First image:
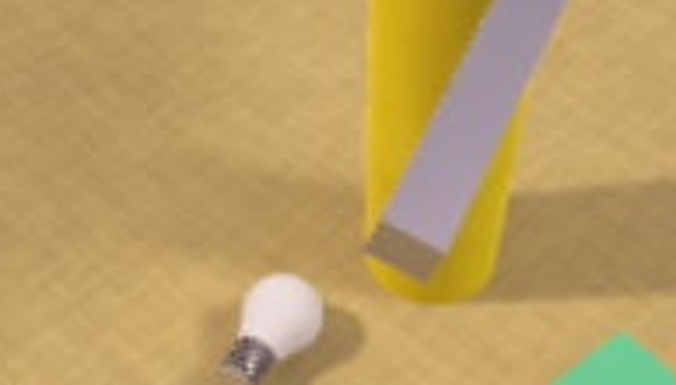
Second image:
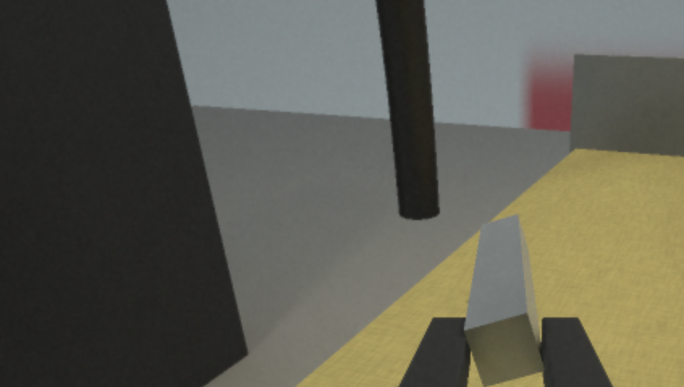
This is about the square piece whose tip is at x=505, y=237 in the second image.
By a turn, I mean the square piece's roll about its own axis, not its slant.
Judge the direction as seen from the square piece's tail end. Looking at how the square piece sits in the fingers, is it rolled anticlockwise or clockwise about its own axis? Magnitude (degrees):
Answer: Anticlockwise, 17 degrees
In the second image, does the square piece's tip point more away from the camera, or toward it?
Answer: Away
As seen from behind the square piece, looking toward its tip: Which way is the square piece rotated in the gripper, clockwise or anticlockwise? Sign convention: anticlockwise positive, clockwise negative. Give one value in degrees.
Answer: +17
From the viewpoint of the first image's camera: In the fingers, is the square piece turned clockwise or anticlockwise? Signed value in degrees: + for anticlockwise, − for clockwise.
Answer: -17
